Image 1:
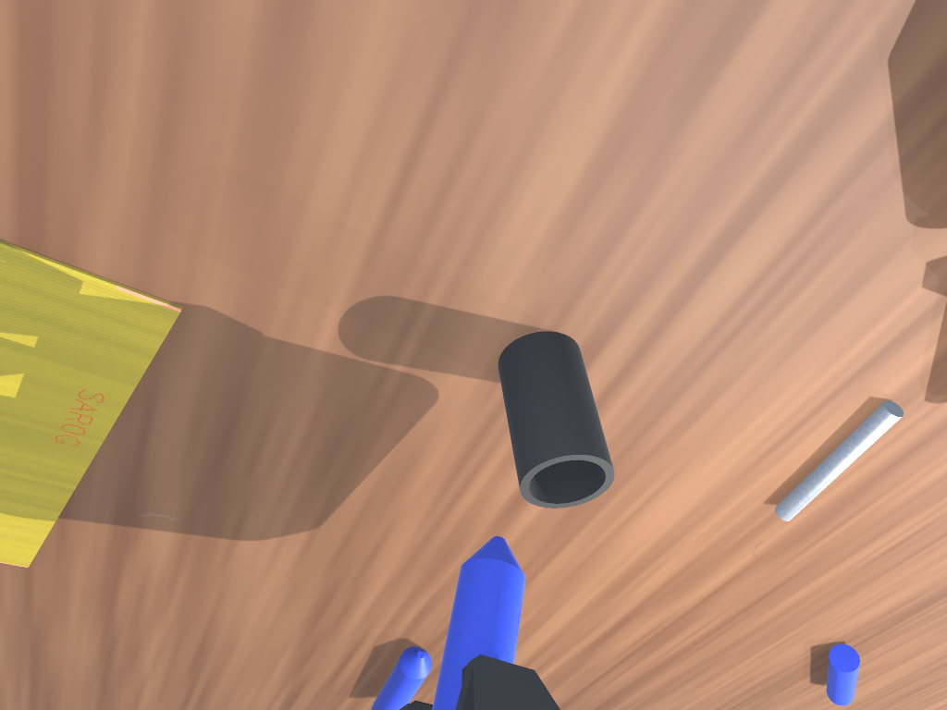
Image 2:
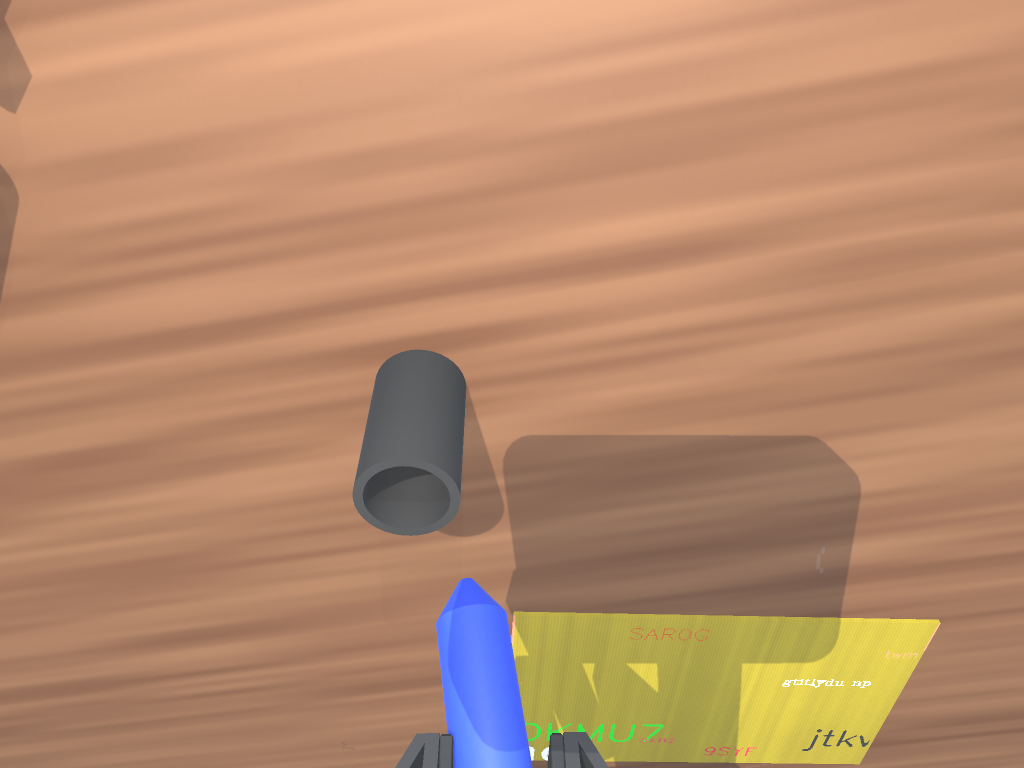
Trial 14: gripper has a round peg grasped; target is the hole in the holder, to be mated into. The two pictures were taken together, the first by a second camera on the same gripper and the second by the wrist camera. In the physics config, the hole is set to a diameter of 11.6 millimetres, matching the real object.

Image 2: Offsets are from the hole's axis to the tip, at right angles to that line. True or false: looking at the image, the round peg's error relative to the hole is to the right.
True
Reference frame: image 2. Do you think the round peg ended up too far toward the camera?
No
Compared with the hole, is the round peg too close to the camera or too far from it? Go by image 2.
Too far
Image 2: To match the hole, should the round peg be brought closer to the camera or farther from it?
Closer
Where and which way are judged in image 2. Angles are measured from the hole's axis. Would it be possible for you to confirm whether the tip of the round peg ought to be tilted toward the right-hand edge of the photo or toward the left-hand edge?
It ought to be tilted toward the right-hand edge.
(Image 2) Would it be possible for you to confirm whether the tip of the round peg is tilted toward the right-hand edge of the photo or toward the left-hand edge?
It is tilted toward the left-hand edge.
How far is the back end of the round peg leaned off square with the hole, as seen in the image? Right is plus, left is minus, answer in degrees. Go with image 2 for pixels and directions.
10.0°
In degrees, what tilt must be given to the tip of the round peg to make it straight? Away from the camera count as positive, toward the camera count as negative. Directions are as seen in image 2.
+12.8°
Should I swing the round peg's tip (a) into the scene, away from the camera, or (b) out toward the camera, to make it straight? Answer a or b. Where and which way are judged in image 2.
a
